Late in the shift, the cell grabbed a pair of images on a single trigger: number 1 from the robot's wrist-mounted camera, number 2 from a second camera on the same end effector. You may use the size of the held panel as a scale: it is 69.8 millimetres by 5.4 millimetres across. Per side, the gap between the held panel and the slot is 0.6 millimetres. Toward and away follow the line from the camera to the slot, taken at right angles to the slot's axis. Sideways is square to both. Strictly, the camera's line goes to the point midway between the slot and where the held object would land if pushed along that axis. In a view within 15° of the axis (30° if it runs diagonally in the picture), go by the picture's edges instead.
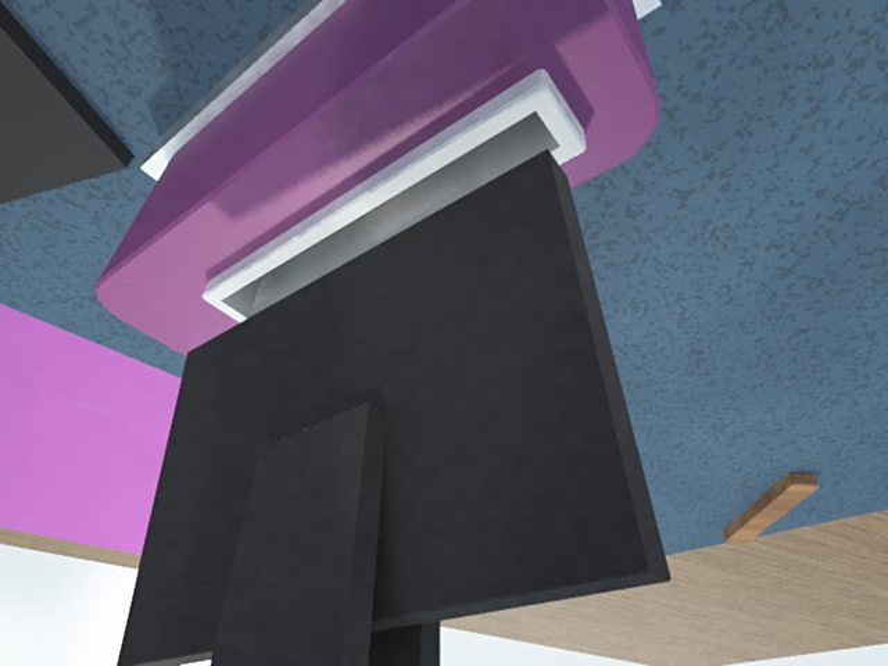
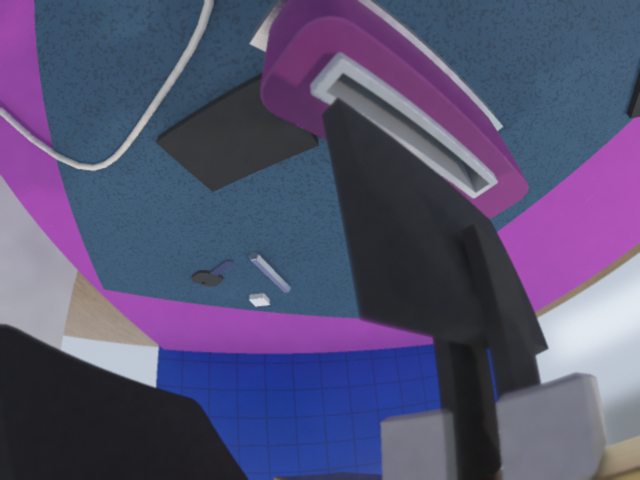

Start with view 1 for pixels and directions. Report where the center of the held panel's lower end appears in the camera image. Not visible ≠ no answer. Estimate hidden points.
(347, 277)
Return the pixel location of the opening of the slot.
(361, 236)
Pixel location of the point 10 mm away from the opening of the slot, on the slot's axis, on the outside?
(351, 280)
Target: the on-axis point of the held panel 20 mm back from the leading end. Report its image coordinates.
(341, 395)
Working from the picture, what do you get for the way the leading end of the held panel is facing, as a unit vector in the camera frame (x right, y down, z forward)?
[-0.05, -0.82, 0.56]
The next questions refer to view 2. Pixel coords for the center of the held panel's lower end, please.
(428, 177)
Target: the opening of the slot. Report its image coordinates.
(427, 144)
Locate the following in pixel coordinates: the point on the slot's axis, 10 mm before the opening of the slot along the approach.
(437, 168)
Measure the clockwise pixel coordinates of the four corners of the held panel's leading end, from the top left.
(337, 96), (490, 220), (478, 229), (321, 114)
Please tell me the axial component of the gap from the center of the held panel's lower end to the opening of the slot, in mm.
13 mm
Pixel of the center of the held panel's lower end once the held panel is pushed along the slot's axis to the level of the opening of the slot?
(416, 146)
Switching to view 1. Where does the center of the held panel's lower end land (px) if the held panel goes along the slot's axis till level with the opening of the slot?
(361, 220)
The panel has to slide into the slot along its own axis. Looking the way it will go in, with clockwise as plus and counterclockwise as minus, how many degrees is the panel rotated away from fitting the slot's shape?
+2°
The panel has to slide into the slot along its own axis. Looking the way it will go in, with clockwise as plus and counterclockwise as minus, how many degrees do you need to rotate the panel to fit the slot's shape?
-2°
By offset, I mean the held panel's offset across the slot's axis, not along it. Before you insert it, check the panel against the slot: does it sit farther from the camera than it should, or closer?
Closer
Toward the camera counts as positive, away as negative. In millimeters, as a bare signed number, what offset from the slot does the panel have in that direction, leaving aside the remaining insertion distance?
3
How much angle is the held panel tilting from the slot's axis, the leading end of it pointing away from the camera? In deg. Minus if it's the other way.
-1
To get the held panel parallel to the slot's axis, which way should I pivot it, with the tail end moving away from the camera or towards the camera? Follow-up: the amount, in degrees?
towards, 1°
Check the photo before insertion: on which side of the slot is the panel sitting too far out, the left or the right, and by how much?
The left, 1 mm
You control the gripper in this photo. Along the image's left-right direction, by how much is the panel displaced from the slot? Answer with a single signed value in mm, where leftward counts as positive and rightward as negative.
+1 mm
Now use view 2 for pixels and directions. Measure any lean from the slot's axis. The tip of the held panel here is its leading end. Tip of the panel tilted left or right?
Left
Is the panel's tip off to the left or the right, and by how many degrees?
The left, 5°
